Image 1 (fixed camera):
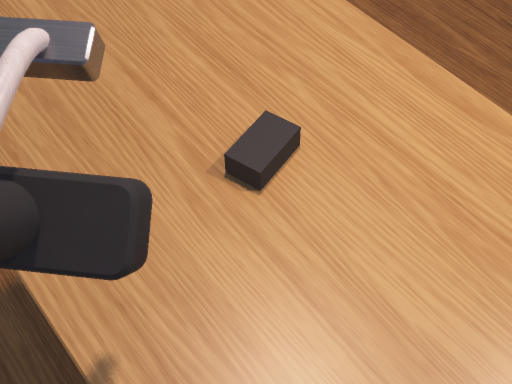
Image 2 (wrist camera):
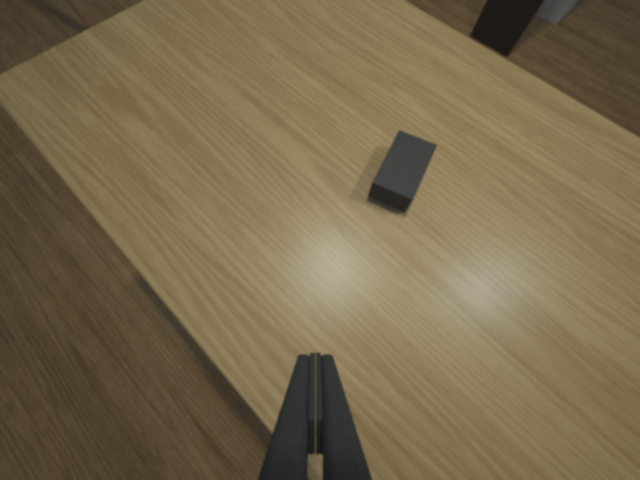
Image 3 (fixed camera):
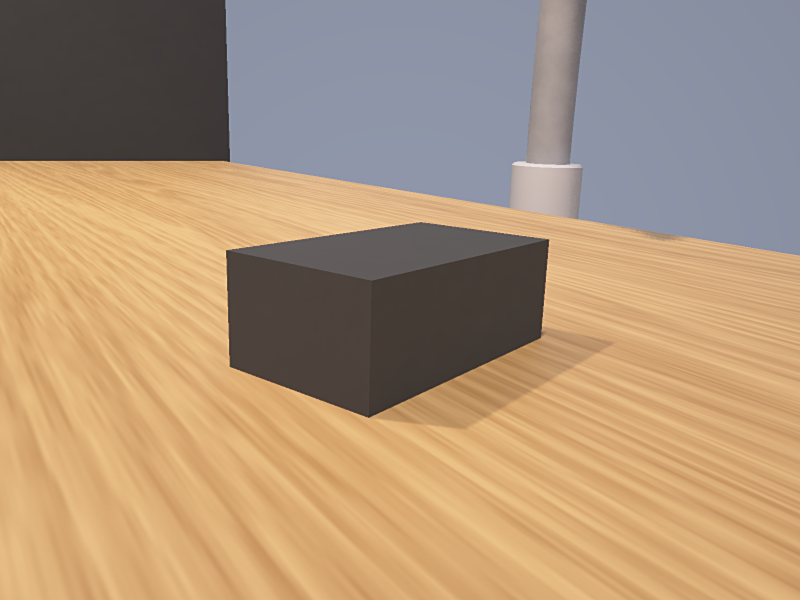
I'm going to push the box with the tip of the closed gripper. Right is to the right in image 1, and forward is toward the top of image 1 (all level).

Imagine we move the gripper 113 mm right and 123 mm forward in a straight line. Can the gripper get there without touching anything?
Yes.
